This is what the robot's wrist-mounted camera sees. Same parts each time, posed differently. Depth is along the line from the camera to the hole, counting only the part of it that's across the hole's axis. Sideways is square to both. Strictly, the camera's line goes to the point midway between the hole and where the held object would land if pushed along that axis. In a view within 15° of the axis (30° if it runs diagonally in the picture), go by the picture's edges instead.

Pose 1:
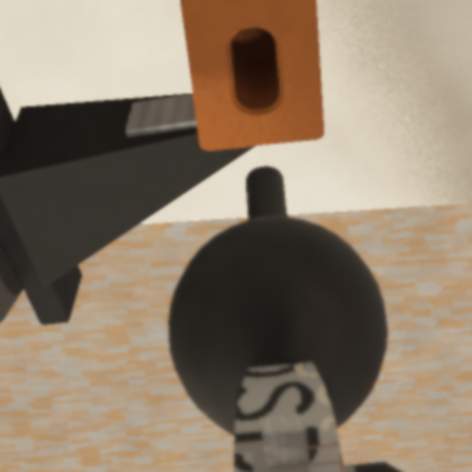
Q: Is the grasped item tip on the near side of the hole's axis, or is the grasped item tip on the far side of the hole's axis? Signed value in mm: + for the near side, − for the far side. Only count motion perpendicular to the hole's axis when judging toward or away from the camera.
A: 0.0
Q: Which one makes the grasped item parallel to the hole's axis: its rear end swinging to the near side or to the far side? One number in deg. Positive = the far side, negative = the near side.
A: 0.0
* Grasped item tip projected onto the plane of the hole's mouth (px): [255, 71]

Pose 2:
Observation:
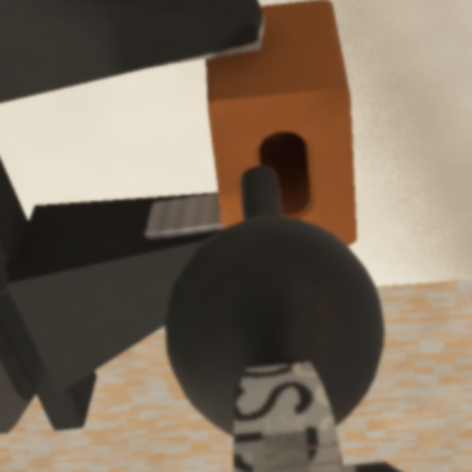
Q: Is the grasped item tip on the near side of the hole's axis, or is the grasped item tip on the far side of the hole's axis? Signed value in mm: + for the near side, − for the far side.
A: 4.5
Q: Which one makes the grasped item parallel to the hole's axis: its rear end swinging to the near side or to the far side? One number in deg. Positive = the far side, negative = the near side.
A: -2.3
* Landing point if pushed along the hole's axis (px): [256, 151]

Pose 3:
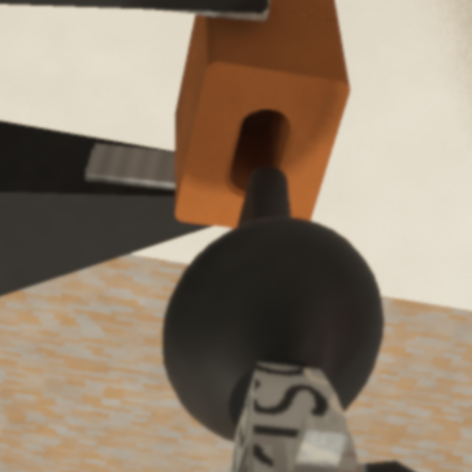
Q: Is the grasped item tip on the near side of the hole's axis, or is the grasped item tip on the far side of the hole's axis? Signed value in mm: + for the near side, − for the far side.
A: -0.1
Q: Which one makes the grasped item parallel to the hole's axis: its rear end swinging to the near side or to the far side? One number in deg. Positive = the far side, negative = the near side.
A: -0.1
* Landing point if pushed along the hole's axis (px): [257, 155]

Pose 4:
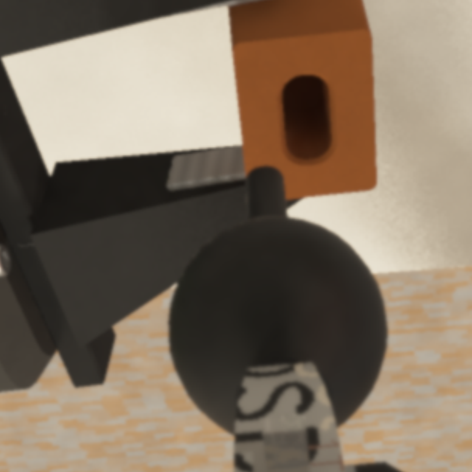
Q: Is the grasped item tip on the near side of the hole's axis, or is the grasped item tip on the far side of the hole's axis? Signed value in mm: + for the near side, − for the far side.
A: 1.1
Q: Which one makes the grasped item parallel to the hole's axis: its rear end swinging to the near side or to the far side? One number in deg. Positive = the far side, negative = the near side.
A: -2.9
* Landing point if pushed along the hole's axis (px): [257, 120]

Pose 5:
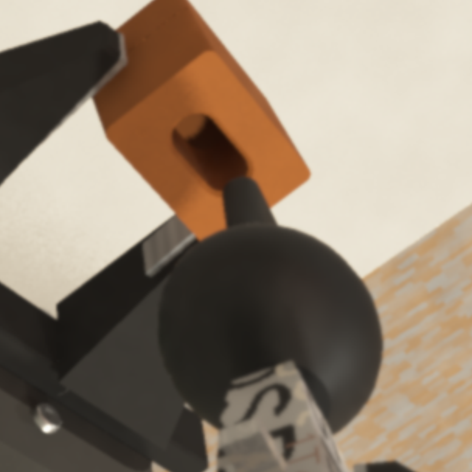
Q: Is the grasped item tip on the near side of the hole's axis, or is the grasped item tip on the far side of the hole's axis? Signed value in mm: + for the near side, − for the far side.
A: 0.6
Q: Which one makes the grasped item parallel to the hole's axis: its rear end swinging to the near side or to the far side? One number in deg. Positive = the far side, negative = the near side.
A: -2.8
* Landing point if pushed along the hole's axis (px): [219, 146]

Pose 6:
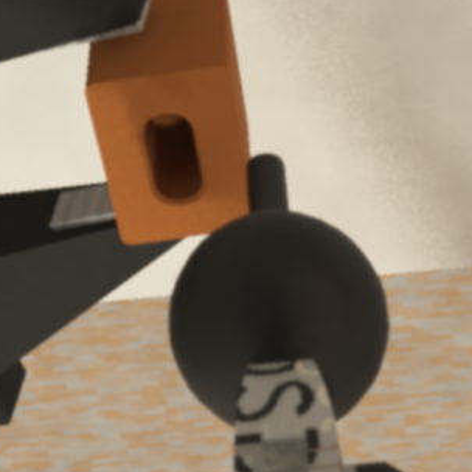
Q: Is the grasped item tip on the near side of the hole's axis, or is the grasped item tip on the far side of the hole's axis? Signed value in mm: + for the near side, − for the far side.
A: 2.0
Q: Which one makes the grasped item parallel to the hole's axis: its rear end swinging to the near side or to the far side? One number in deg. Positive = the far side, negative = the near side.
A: -4.8
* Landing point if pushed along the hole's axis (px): [264, 143]

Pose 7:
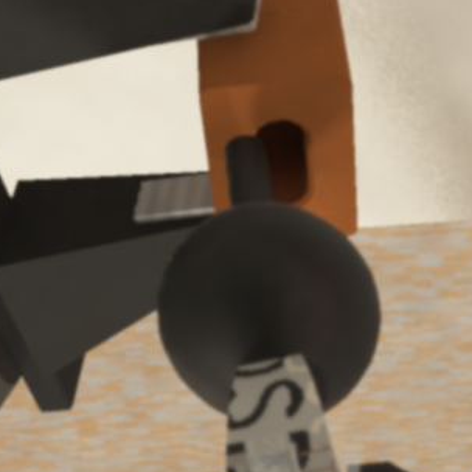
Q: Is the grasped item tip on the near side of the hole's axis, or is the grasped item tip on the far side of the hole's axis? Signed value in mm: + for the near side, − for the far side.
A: 2.8
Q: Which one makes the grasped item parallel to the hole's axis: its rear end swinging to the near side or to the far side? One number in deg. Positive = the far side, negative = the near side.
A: -4.6
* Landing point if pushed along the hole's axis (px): [248, 152]

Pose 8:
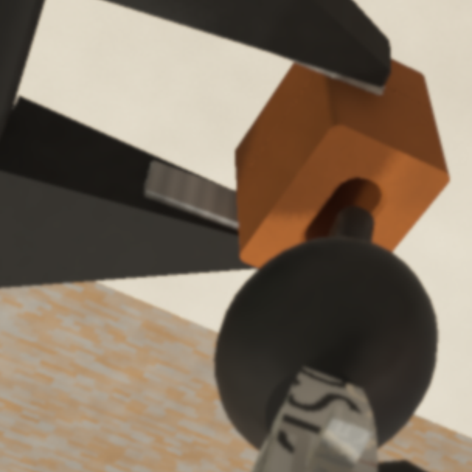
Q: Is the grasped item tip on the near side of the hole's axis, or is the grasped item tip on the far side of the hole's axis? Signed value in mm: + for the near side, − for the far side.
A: 3.2
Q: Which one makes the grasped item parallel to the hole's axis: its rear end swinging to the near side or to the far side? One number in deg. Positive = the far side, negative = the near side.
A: 8.7
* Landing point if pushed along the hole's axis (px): [338, 200]
